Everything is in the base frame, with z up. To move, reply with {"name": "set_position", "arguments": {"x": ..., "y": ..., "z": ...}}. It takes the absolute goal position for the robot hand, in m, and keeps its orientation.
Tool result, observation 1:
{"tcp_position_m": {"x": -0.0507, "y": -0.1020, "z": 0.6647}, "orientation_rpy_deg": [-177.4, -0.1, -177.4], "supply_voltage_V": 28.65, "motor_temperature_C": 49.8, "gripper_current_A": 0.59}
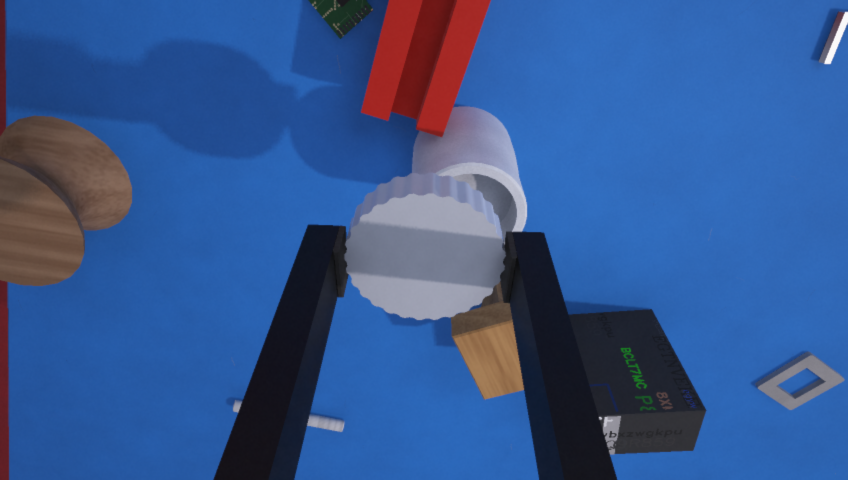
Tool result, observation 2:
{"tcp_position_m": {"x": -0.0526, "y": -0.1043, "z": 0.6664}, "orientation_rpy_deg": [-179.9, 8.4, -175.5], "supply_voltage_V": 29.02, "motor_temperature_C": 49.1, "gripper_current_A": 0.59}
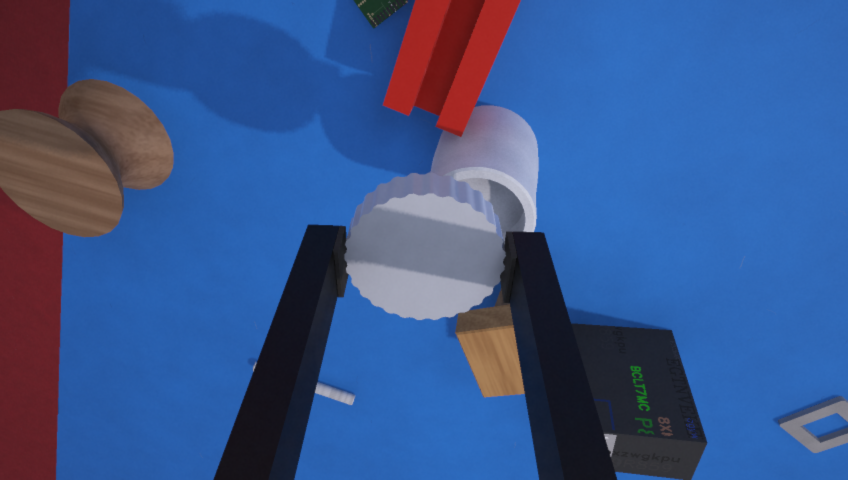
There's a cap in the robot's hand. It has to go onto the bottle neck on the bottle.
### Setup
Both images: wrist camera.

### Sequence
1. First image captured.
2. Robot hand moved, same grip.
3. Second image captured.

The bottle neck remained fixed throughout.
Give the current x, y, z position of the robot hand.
{"x": -0.0526, "y": -0.1043, "z": 0.6664}

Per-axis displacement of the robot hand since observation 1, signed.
{"x": -0.0019, "y": -0.0023, "z": 0.0017}

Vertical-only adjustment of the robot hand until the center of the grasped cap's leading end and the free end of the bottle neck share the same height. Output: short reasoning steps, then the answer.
Now at {"x": -0.0526, "y": -0.1043, "z": 0.6664}
Move by {"x": 0.0000, "y": 0.0000, "z": -0.0348}
x: -0.0526 + 0.0000 = -0.0526
y: -0.1043 + 0.0000 = -0.1043
z: 0.6664 - 0.0348 = 0.6316
=> {"name": "set_position", "arguments": {"x": -0.0526, "y": -0.1043, "z": 0.6316}}

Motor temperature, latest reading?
49.1 C

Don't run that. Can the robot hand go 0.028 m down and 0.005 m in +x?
{"name": "set_position", "arguments": {"x": -0.0476, "y": -0.1043, "z": 0.6384}}
